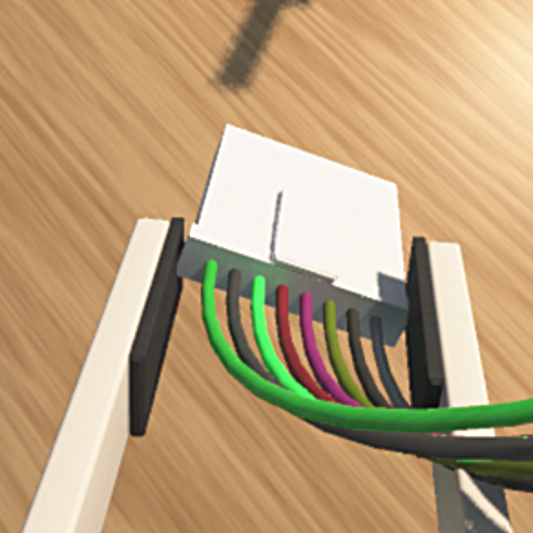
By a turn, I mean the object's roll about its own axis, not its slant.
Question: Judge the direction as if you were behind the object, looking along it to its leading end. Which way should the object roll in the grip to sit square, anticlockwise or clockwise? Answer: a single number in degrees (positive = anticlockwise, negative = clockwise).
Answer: 17.0
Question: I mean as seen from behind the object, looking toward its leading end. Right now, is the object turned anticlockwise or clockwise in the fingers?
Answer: Clockwise
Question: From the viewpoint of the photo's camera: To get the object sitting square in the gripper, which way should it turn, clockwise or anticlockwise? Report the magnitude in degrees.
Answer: 17.0 degrees anticlockwise
